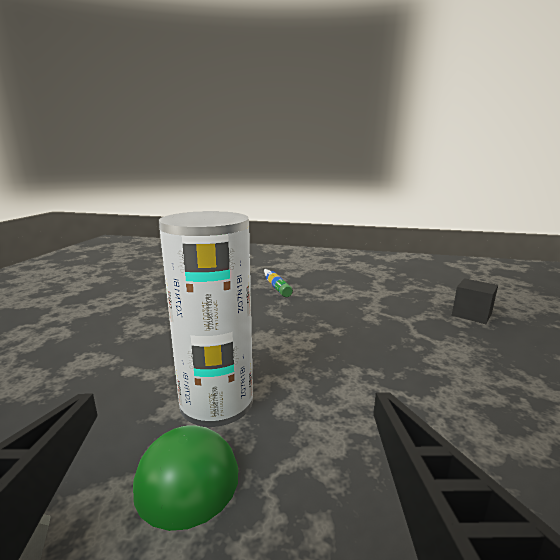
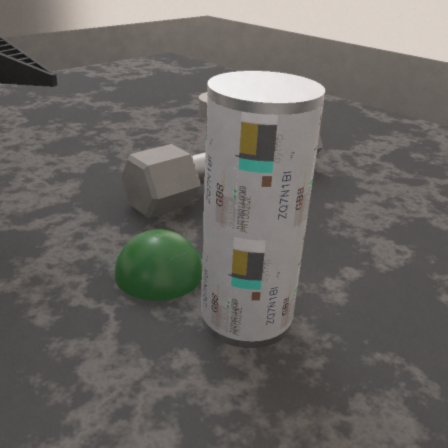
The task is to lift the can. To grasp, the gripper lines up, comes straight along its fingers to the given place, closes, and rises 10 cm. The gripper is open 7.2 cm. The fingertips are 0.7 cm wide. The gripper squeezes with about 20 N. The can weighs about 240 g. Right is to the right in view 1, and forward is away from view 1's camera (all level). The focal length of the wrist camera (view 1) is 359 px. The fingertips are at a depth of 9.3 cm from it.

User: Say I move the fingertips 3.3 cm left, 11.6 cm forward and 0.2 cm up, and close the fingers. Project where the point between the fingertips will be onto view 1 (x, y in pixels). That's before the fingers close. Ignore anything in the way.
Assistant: [201, 263]

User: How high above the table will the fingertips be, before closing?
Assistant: 11.3 cm

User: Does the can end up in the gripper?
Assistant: No.

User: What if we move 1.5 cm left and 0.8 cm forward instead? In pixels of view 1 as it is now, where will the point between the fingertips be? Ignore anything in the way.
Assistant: [186, 383]

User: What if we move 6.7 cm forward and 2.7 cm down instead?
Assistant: [254, 355]

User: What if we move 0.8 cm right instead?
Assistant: [268, 404]

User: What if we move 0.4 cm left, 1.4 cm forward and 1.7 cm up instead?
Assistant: [223, 320]

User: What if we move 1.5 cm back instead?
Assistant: [227, 450]

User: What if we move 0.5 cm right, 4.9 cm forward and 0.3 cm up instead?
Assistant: [262, 313]

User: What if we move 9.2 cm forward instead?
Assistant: [257, 281]

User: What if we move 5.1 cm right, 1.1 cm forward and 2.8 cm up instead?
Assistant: [432, 289]
